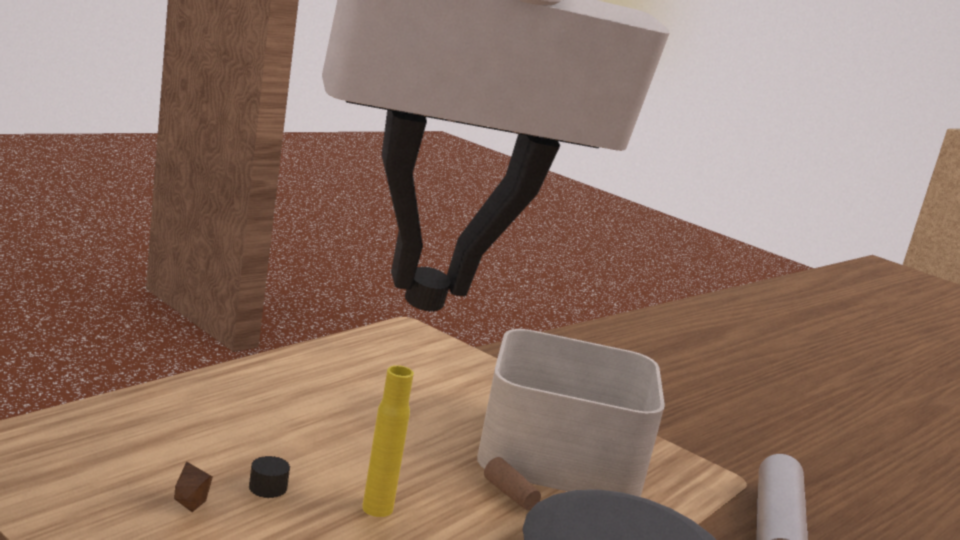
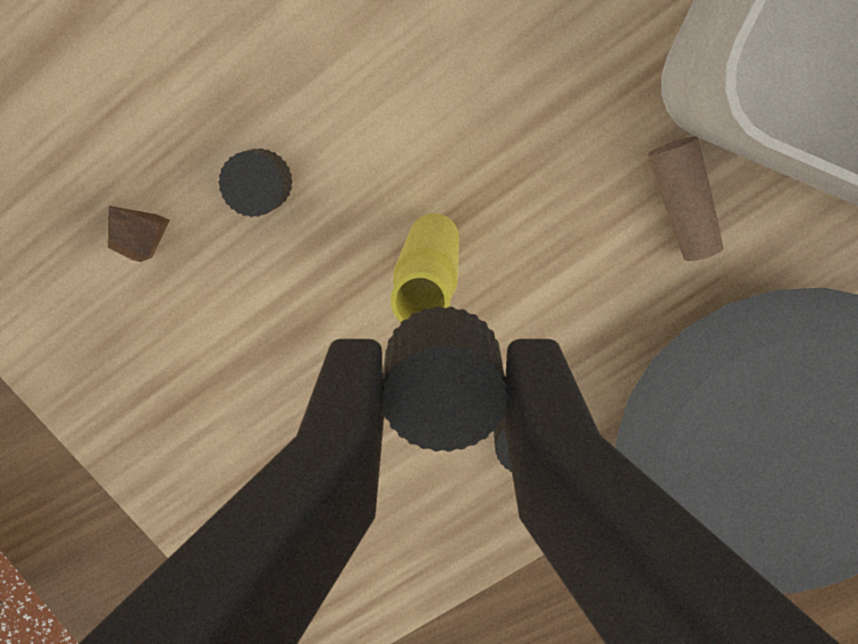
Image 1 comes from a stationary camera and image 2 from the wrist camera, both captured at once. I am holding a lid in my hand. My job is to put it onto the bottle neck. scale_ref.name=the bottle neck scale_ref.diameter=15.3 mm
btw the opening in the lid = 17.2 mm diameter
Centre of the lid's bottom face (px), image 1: [424, 300]
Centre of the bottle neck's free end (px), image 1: [400, 371]
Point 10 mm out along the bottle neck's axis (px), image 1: [403, 355]
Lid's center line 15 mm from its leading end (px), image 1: [430, 277]
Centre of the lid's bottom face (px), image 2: [442, 357]
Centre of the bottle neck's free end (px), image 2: [420, 301]
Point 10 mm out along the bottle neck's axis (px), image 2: [417, 312]
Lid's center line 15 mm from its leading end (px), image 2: [444, 400]
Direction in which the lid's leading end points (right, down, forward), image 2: [0.00, -0.48, 0.88]
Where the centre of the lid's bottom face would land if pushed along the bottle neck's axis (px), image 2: [447, 300]
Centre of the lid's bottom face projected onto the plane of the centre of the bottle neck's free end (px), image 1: [412, 371]

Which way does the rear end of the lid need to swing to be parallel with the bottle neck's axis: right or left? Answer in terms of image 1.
Left

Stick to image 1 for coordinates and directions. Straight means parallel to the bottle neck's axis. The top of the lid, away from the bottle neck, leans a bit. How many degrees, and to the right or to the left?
6° to the right

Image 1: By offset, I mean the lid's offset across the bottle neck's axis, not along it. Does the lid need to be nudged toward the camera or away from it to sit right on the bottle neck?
Toward it

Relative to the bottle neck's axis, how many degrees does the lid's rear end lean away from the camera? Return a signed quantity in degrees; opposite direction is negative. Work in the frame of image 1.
-10

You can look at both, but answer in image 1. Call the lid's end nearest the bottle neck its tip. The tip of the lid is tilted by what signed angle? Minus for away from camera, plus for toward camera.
-10°

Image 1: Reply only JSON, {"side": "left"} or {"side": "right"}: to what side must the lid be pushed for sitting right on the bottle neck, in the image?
{"side": "left"}

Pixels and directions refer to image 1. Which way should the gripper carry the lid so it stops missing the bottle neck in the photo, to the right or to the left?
It should carry it to the left.

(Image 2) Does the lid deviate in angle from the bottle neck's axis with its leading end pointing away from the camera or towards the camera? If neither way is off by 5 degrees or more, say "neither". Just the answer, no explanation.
Towards

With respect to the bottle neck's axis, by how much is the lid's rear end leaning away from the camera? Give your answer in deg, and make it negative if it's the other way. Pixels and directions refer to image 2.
11
